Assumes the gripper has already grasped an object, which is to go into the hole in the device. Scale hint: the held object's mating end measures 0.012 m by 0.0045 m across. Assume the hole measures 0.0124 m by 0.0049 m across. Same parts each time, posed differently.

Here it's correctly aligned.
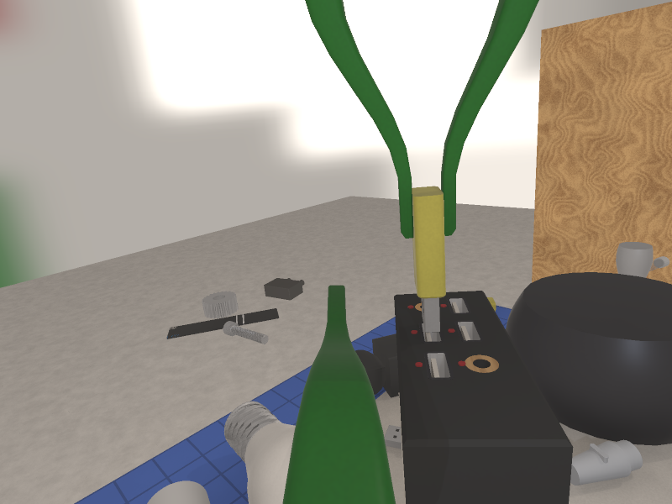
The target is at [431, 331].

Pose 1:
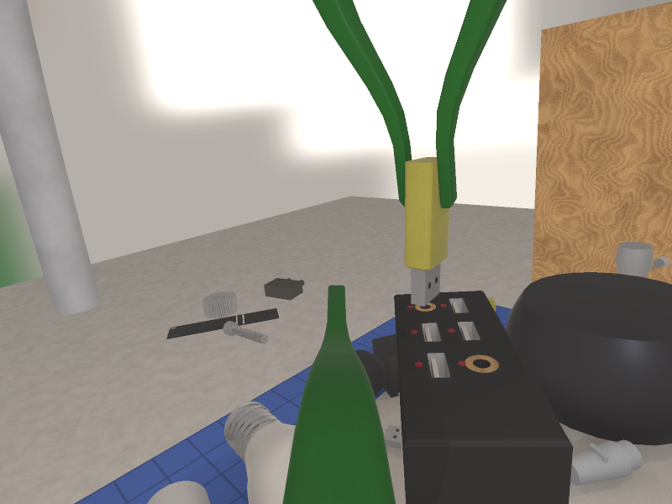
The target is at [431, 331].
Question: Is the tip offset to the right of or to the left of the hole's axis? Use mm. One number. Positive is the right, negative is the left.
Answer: -1
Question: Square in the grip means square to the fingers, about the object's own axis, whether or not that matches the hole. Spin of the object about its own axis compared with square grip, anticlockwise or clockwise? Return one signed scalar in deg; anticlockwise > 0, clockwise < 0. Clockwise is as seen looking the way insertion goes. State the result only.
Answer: 0
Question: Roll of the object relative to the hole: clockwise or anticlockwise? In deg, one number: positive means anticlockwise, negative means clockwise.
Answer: -29
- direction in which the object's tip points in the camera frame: [0.04, 0.95, 0.30]
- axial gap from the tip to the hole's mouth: 12 mm

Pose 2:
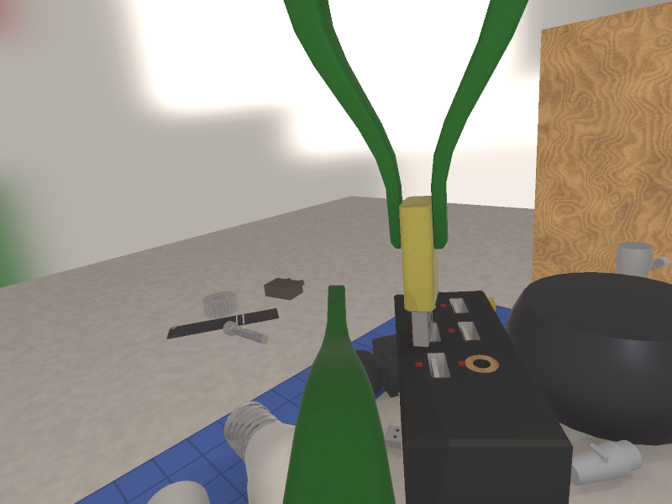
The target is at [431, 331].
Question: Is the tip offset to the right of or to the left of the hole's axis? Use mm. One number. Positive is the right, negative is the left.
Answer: -2
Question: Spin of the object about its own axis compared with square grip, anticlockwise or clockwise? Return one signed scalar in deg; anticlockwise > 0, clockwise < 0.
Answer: 0
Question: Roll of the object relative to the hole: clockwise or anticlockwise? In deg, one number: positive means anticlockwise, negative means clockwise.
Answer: -13
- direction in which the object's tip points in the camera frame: [0.10, 0.95, 0.29]
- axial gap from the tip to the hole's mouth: 1 mm

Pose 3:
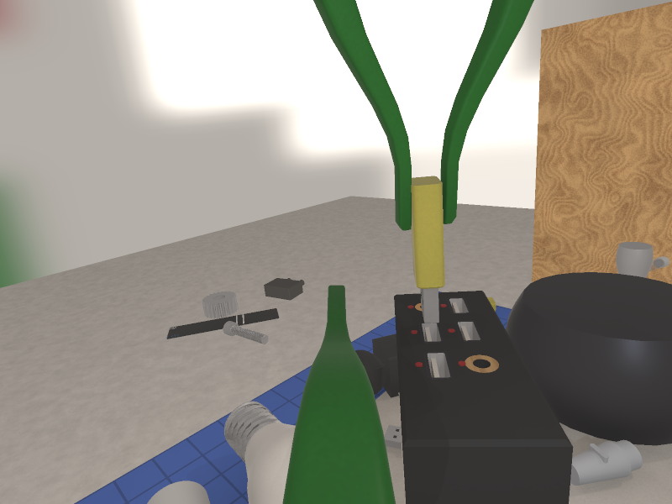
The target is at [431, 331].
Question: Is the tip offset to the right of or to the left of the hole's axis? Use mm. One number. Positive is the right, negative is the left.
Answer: 0
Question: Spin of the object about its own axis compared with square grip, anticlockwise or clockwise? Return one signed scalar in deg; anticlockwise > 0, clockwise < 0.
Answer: -19
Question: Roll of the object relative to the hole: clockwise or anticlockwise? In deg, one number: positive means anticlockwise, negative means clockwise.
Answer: 0
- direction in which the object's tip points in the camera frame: [0.10, 0.95, 0.29]
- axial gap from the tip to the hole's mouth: 6 mm

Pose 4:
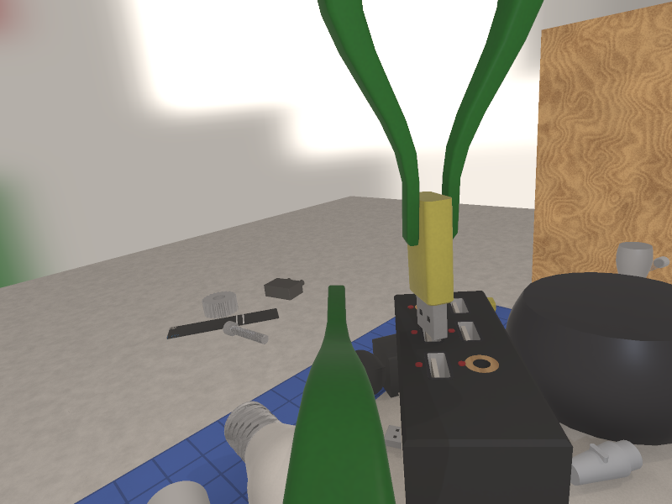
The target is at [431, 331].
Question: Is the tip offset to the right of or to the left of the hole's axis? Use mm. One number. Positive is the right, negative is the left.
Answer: 0
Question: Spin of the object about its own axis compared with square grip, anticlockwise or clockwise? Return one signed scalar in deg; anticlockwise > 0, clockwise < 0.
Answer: 0
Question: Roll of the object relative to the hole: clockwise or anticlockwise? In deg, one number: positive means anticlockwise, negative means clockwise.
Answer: 20
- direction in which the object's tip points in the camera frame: [0.10, 0.95, 0.29]
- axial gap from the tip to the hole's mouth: 2 mm

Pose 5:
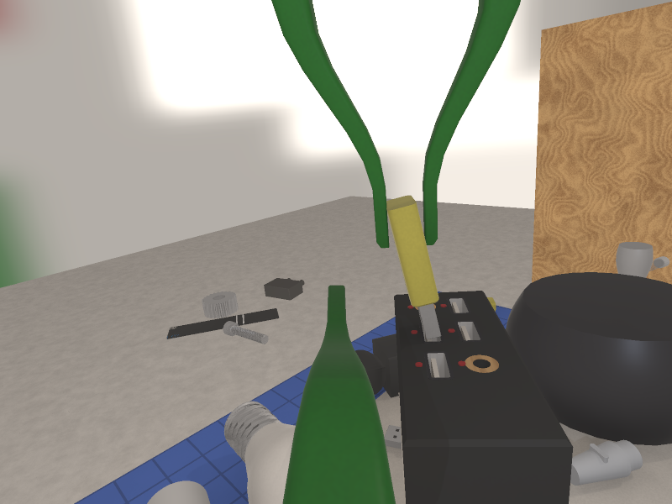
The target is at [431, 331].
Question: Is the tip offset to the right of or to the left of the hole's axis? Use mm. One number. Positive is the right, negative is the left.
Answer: 0
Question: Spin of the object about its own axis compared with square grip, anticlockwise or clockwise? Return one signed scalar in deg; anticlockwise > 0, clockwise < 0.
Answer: 4
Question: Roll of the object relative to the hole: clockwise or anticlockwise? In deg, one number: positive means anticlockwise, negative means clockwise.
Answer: 4
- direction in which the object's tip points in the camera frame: [0.27, 0.93, 0.26]
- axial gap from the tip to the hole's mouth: 1 mm

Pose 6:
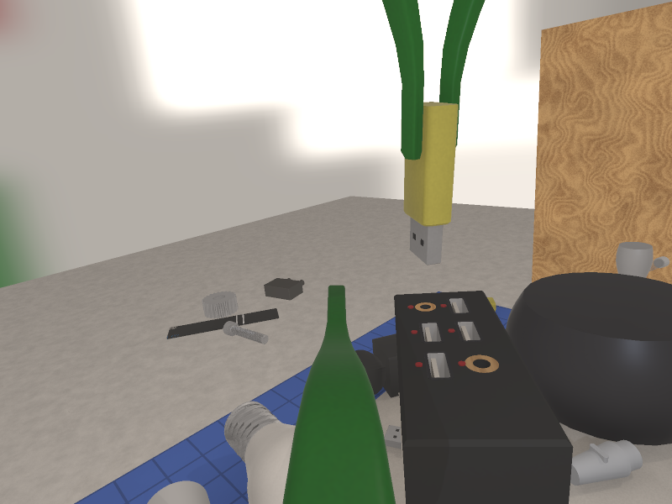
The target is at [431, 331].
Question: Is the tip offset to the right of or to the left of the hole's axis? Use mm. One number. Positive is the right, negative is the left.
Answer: -1
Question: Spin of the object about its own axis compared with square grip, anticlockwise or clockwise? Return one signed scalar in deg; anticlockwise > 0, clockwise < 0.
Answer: -27
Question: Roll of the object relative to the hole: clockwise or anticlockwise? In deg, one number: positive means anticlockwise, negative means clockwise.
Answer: 20
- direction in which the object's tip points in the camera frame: [0.04, 0.92, 0.38]
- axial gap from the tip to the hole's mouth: 27 mm

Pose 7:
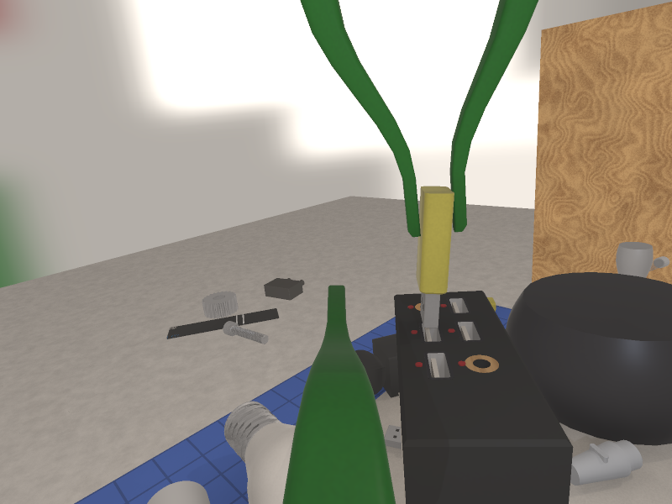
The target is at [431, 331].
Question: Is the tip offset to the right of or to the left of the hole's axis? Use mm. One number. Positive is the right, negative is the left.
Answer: -1
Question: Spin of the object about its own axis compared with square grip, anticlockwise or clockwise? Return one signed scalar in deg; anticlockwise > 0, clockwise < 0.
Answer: 0
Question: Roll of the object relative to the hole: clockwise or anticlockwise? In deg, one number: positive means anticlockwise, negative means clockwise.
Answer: 1
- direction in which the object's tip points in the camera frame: [0.00, 0.96, 0.28]
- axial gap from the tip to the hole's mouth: 3 mm
